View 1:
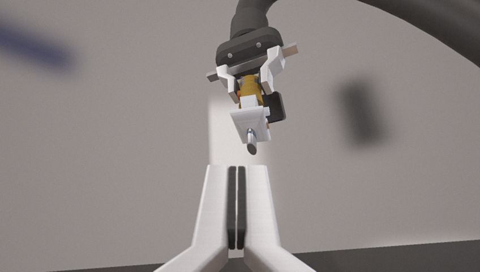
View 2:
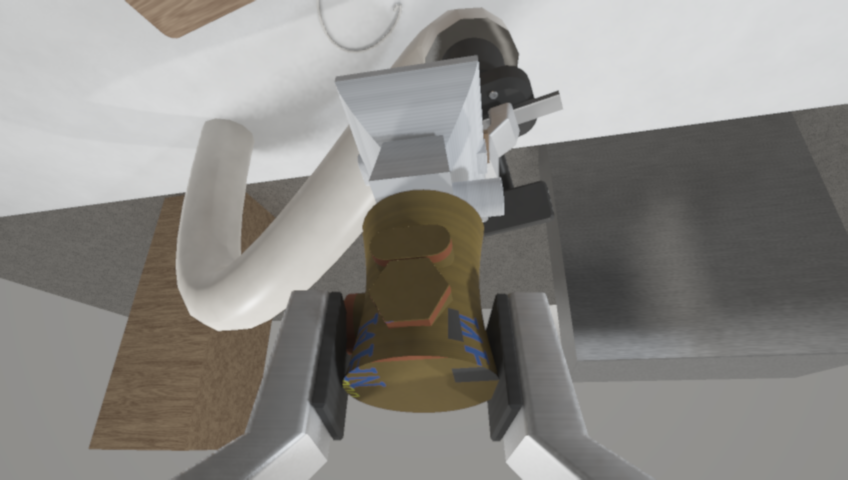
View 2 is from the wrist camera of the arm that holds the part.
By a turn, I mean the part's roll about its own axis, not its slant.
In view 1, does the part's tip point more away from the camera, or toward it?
toward
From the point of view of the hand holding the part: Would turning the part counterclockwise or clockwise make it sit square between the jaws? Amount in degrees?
clockwise, 10.0°
